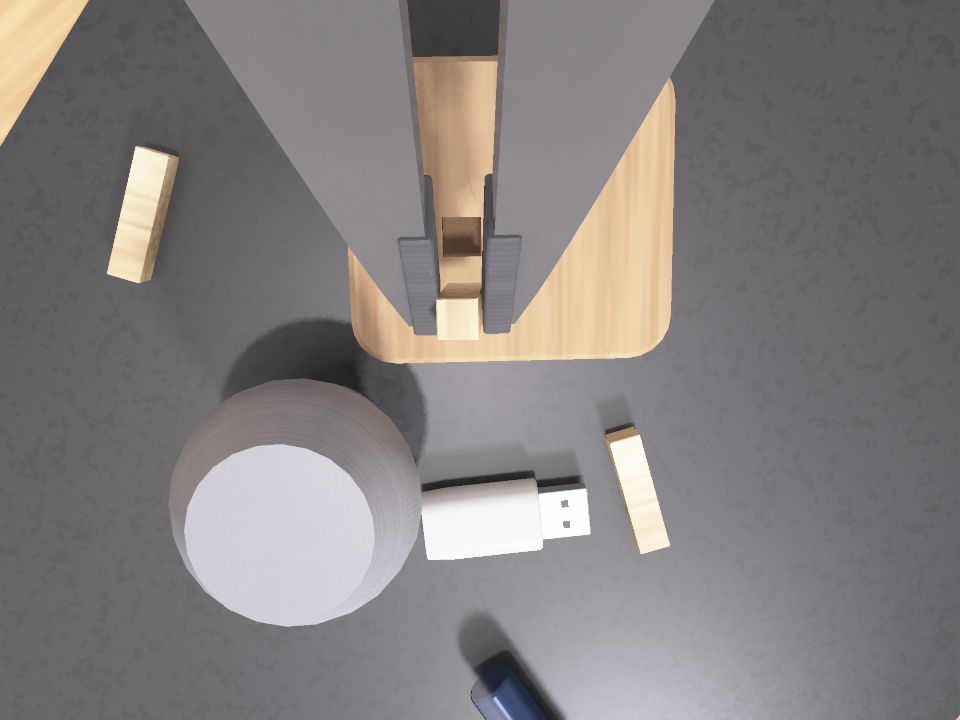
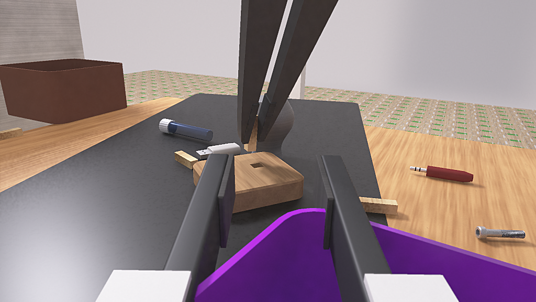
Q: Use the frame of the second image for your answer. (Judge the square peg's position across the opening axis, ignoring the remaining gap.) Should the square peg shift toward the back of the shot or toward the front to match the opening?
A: Toward the front
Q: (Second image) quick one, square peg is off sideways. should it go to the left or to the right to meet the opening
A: to the right
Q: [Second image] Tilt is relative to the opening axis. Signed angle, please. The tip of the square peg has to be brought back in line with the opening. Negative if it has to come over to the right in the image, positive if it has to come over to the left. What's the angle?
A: -3°
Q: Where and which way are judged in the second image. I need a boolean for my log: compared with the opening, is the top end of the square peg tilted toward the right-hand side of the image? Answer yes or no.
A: yes
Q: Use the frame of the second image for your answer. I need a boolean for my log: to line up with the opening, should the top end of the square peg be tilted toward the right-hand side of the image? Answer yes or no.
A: no
